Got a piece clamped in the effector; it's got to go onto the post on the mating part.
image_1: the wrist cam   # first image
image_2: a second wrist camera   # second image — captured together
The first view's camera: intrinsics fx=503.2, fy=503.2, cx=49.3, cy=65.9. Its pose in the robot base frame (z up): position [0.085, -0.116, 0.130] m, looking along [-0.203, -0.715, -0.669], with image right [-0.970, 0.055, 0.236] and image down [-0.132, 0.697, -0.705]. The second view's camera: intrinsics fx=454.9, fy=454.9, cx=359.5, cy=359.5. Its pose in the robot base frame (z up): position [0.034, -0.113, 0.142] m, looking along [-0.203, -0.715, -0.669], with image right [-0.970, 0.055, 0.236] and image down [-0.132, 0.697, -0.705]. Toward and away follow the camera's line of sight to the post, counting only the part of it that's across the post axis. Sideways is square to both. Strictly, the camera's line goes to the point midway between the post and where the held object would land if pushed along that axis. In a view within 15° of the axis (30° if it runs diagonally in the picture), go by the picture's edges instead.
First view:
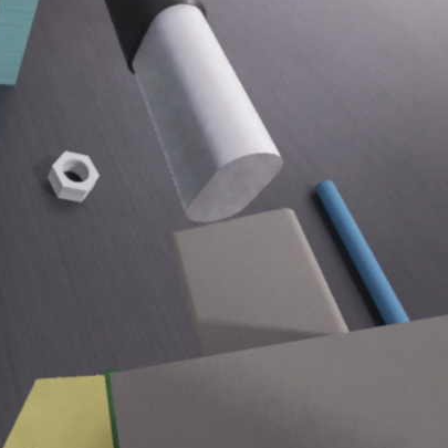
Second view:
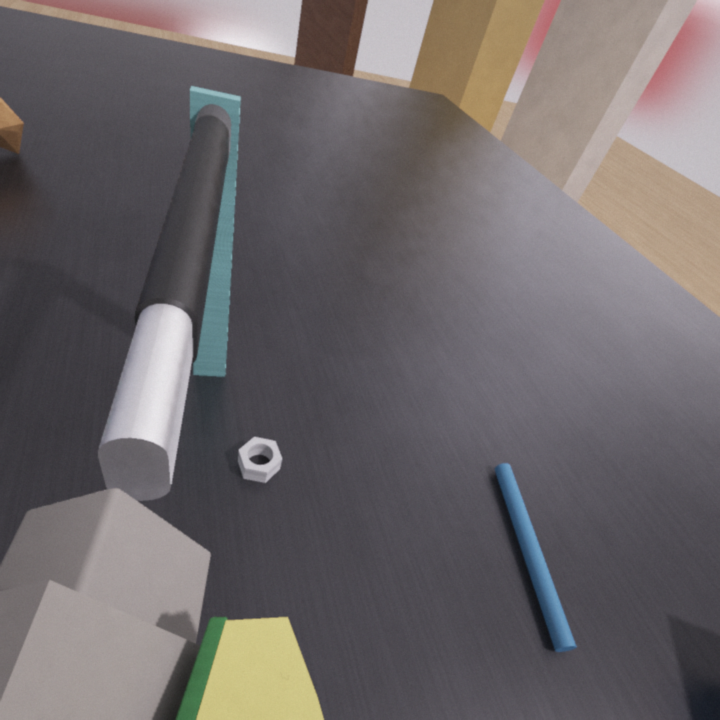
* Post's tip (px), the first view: [232, 190]
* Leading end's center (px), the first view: [235, 258]
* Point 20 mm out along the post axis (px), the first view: [315, 376]
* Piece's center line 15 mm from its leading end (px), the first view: [286, 407]
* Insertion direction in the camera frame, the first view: [-0.14, -0.71, 0.69]
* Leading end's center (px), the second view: [127, 533]
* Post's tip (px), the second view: [136, 471]
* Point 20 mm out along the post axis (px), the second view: [97, 640]
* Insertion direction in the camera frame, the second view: [-0.14, -0.71, 0.69]
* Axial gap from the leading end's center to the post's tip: 6.6 mm
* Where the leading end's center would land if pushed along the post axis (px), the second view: [137, 488]
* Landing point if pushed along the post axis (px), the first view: [214, 208]

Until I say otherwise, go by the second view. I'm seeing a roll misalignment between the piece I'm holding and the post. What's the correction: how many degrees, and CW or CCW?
32° CW

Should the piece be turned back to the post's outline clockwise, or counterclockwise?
clockwise

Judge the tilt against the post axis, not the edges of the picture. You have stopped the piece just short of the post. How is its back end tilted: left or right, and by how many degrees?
Left, 4°

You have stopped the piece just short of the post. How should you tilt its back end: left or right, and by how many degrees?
Right, 4°

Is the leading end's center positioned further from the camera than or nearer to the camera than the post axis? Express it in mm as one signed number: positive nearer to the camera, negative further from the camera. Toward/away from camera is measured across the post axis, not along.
-4.2

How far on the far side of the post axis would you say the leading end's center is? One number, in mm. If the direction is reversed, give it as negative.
4.2

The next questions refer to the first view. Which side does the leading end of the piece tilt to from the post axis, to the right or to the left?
Right

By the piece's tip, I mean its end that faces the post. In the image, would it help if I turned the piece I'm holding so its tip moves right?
No

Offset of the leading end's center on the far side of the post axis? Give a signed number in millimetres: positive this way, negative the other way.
3.2

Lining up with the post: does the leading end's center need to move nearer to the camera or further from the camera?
Nearer
